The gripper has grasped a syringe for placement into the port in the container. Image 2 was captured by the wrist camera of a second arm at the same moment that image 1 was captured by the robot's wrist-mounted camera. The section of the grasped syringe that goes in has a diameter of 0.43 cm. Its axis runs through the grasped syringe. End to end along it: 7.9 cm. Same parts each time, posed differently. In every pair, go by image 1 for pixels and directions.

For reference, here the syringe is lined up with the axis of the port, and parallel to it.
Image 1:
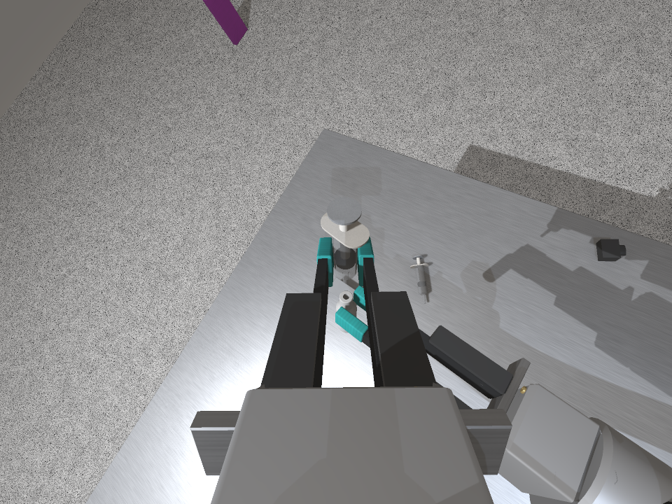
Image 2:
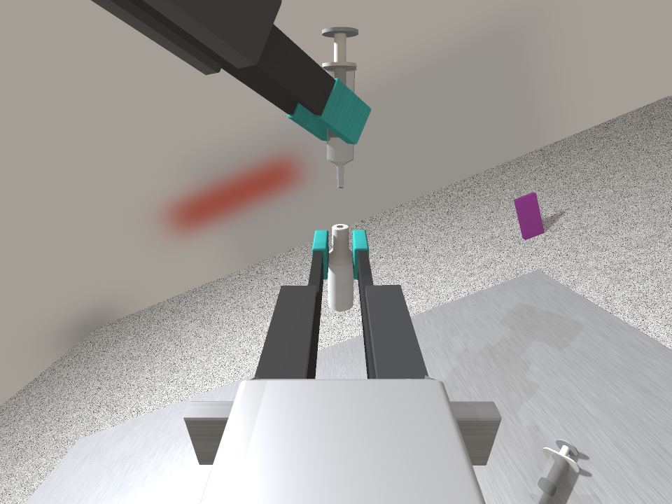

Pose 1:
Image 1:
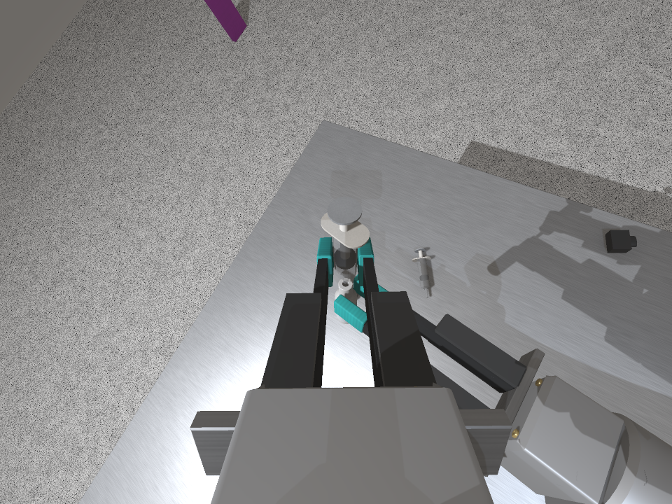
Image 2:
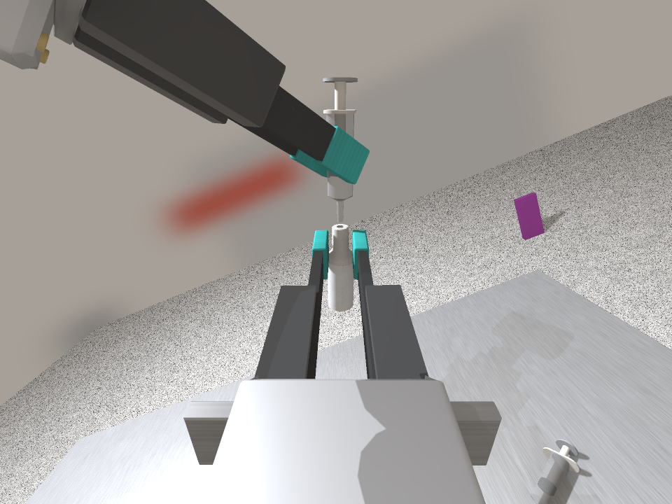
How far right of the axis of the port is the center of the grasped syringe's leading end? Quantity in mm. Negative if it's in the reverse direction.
0
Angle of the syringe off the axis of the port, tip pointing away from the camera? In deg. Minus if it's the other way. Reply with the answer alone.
0
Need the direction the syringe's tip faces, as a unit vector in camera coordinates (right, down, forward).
[0.03, 0.55, 0.83]

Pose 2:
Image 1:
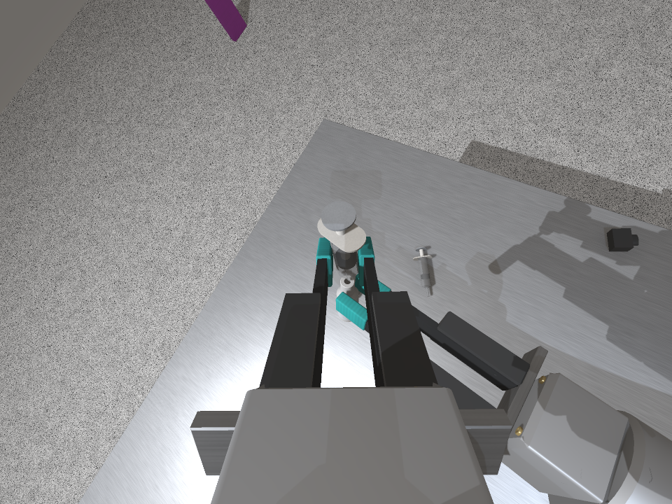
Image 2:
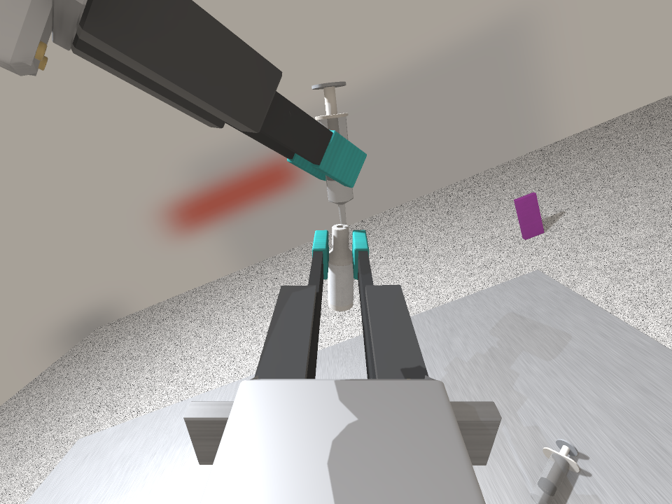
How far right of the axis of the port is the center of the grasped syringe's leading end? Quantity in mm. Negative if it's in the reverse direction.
2
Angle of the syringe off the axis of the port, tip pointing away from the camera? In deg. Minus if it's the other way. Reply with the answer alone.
4
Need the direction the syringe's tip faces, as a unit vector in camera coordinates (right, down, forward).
[0.11, 0.49, 0.87]

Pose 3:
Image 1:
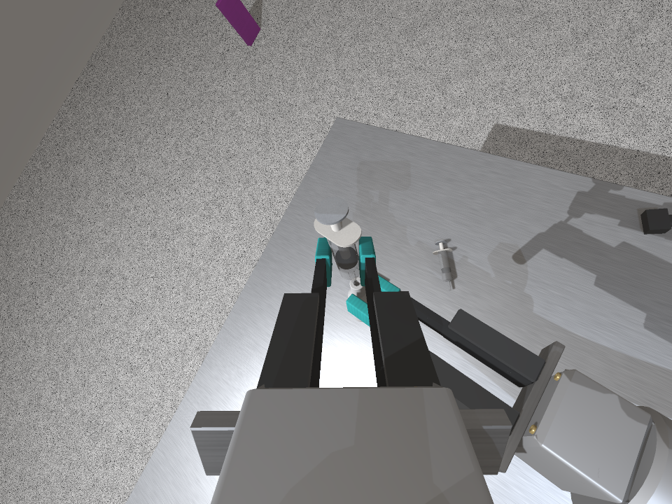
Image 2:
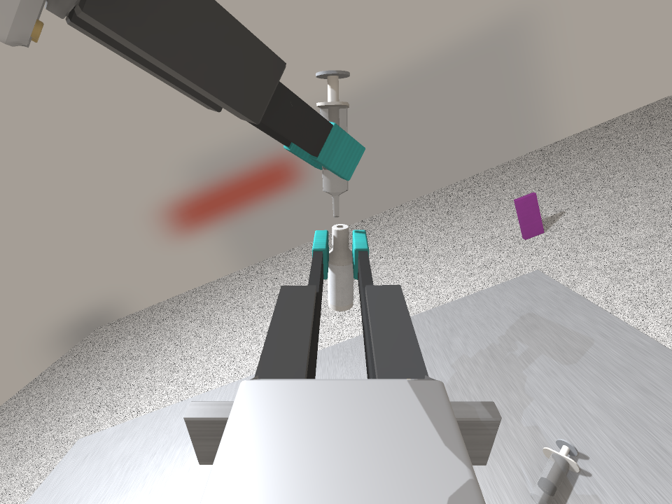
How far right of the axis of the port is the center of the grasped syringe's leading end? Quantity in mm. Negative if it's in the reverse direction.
-2
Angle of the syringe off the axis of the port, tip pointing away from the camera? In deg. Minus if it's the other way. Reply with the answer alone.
-2
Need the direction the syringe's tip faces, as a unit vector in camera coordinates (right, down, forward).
[0.20, 0.56, 0.81]
